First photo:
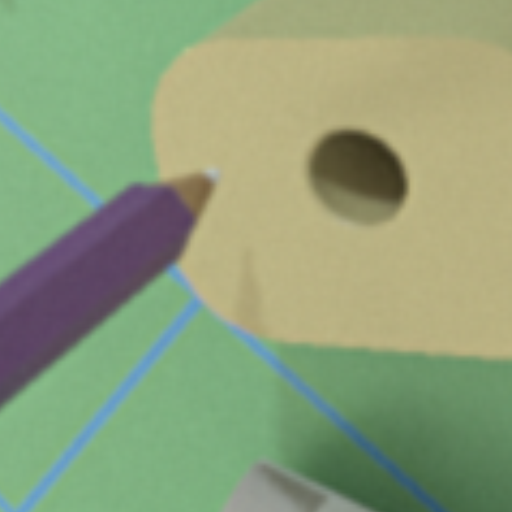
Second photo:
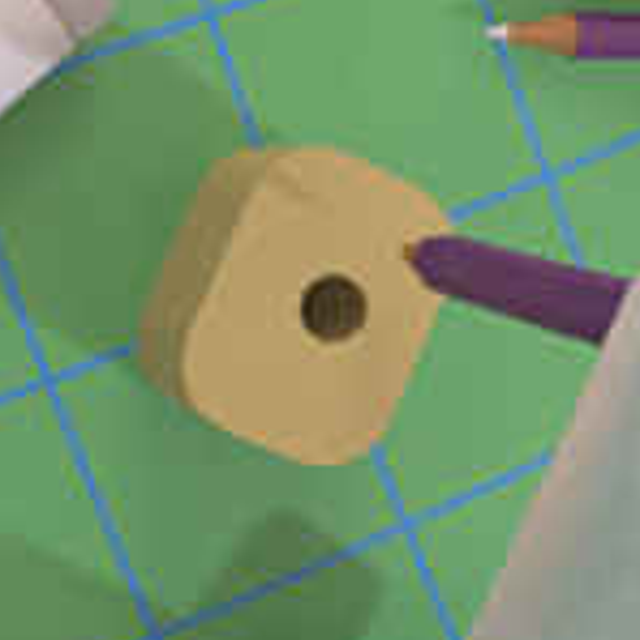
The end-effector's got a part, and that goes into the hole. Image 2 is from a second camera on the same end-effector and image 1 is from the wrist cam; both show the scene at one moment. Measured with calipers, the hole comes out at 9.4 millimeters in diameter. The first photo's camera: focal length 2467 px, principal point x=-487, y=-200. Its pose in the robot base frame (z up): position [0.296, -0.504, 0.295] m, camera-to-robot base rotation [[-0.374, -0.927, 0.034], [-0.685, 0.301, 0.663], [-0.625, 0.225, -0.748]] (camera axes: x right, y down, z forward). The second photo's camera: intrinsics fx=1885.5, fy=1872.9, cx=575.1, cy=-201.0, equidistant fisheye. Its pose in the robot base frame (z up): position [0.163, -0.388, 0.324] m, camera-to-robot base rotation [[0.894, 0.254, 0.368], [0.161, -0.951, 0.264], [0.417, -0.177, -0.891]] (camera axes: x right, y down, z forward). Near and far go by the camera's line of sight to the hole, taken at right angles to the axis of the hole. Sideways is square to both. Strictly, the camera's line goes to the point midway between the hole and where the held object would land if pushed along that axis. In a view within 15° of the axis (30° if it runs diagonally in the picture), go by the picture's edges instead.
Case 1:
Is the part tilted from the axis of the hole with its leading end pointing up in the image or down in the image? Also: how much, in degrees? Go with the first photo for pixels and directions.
0 degrees

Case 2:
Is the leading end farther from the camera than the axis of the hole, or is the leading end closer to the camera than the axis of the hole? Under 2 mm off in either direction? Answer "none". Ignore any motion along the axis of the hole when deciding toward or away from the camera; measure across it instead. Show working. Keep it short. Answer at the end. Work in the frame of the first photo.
The first photo: leading end at x=217, y=172, hole at x=356, y=179
The second photo: leading end at x=398, y=249, hole at x=333, y=309
Let g be the gap along the axis, d the offset away from the first photo's camera, and s the offset downward in the first photo
s ≈ -8.7 mm
In the first photo it looks 8.8 mm out along the axis: 0.5 g + 0.87 d + 0.03 s = 8.8
In the second photo it looks 6.3 mm out along the axis: 0.31 g - 0.46 d - 0.84 s = 6.3
Solving: g = 6.6 mm, d = 6.6 mm
Final answer: Farther

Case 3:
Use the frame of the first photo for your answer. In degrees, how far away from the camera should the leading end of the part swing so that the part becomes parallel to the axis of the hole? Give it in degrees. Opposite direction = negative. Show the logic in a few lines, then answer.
If it were straight, the part would be seen about 32° from end-on
It's seen about 28° from end-on
Its rear end leans 32 - 28 = 4° closer to the camera, so its leading end points farther from the camera
Final answer: -4
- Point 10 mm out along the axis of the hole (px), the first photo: x=316, y=216
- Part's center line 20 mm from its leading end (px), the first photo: x=132, y=239
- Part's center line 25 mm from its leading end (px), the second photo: x=471, y=271
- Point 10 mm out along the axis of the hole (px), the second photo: x=356, y=315
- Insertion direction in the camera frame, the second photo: [-0.42, 0.18, 0.89]
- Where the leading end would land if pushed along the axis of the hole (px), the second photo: x=381, y=246
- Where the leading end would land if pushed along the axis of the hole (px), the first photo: x=245, y=148
